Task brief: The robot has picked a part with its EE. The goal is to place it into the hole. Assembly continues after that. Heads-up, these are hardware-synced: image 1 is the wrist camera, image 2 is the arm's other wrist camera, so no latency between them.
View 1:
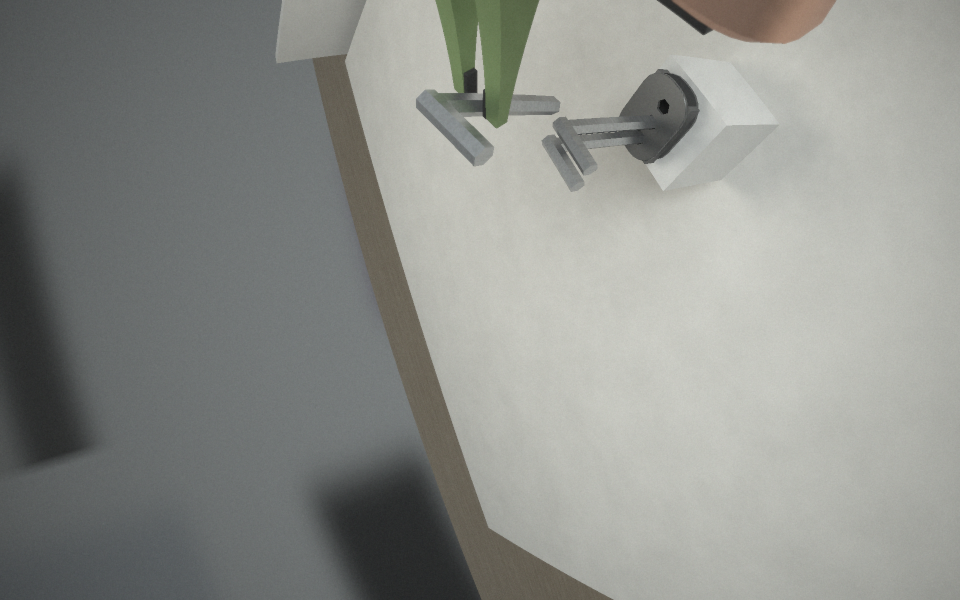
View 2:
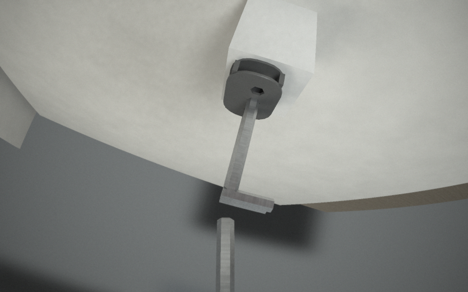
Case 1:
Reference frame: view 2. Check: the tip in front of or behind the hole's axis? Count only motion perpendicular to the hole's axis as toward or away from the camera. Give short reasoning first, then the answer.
View 2: tip at [225, 219], hole at [257, 91]
View 1: tip at [553, 105], hole at [663, 106]
Let g be the gap along the axis, d the offset away from view 2's camera, and s the offset to the right in view 2
s ≈ 0.5 mm
In view 2 it looks 60.3 mm out along the axis: 0.82 g + 0.57 d = 60.3
In view 1 it looks -2.3 mm across the axis (down is positive): 0.72 d + 0.7 s = -2.3
Solving: g = 76.1 mm, d = -3.7 mm
Answer: in front
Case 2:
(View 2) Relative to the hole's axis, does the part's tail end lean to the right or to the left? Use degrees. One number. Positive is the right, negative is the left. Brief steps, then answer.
Tip at [225, 219]
30 mm back along its center line: [225, 282]
If it were straight, that would be at [209, 279]
The difference has a component of 15.1 px to the right
At about 2.24 px/mm, that's 15.1 / 2.24 = 6.7 mm
Its tail end leans asin(6.7 / 30) = 13° that way, so its tip points to the left
Answer: 13
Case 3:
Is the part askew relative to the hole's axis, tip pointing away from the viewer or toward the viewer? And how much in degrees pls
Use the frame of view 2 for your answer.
away, 16°
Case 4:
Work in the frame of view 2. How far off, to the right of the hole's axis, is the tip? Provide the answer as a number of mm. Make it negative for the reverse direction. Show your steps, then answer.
Tip at [225, 219], hole at [257, 91]
Gap along the axis ≈ 75.9 mm
Pushed straight in, it lands at [259, 87]
Its miss has a component of 0.9 px to the right
Scale that way ≈ 1.7 px/mm
Offset = 0.9 / 1.7 = 0.5 mm
Answer: 0.5
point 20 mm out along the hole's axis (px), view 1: [637, 107]
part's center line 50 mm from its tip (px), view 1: [476, 104]
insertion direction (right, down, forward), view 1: [0.86, -0.27, 0.43]
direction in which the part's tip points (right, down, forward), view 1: [0.63, -0.31, 0.71]
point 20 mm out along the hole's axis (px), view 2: [250, 119]
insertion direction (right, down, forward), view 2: [0.24, -0.90, 0.35]
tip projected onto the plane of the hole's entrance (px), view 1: [667, 102]
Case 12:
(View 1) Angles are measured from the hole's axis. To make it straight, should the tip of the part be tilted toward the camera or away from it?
The tip should be tilted 21° toward the camera.
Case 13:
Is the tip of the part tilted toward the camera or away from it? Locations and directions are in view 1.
away
